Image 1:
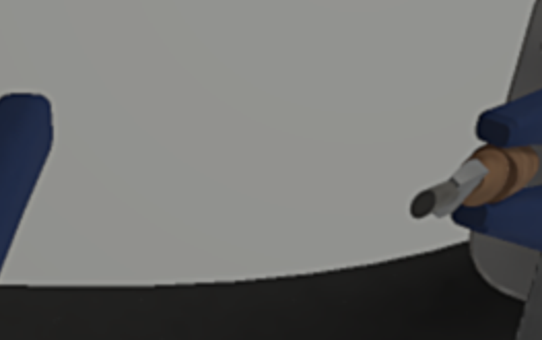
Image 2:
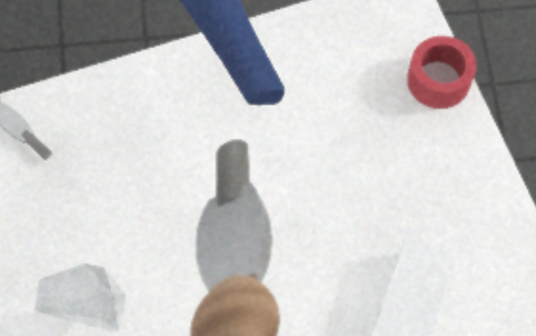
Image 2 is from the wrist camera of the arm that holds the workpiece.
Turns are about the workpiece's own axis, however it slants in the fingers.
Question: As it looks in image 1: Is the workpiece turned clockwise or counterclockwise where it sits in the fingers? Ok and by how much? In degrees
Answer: clockwise, 25°
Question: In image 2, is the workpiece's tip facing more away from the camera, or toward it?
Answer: away
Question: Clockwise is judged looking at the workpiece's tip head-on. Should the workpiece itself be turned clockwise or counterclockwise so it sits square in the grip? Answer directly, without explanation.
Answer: counterclockwise
